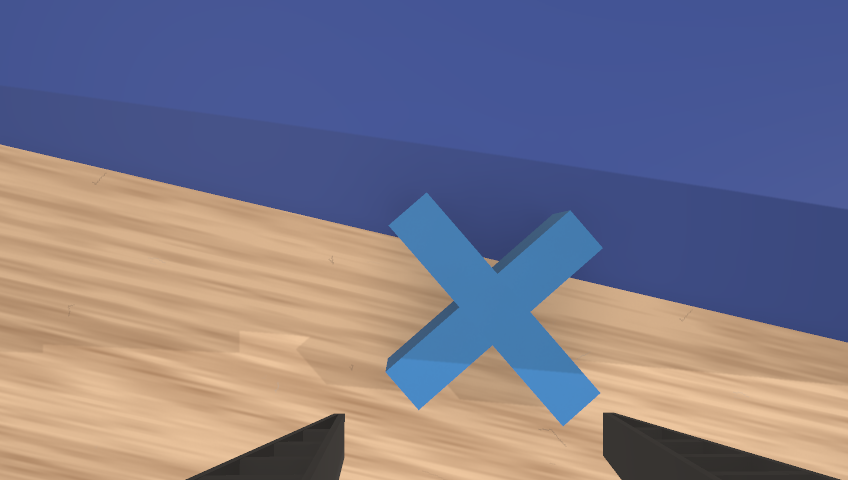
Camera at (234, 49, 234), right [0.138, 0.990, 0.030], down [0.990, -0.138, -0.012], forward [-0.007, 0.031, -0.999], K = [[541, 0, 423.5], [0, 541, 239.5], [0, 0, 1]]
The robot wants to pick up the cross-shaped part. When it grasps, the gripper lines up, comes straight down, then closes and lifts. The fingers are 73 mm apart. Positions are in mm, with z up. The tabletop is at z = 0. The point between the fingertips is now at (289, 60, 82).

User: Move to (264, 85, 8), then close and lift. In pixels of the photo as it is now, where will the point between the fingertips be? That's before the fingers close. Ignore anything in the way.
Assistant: (502, 306)

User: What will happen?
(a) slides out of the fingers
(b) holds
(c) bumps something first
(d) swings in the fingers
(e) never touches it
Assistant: b
